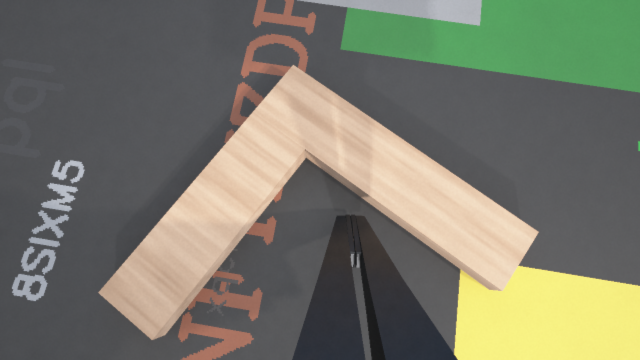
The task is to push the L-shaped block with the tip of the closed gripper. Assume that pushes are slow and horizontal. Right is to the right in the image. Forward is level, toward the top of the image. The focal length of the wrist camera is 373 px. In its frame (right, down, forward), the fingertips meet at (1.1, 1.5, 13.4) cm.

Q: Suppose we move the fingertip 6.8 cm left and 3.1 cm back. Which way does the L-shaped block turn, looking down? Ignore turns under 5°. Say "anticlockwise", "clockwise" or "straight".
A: clockwise
